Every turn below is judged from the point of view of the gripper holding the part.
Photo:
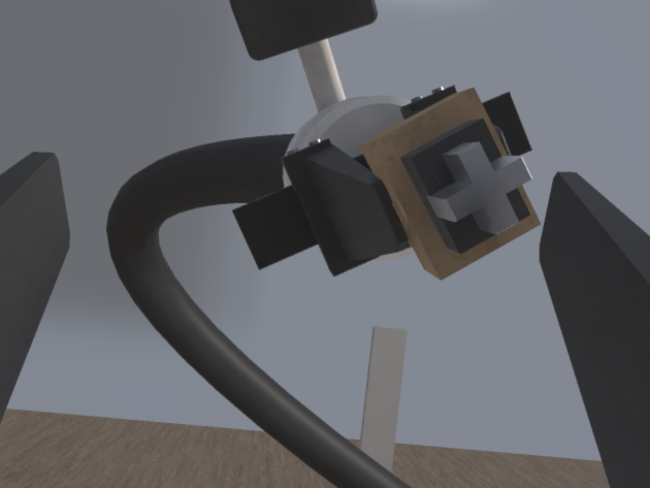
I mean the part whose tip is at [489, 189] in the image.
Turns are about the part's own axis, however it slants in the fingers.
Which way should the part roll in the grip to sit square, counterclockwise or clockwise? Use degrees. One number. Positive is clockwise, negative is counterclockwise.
-5.1

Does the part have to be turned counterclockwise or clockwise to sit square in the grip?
Counterclockwise
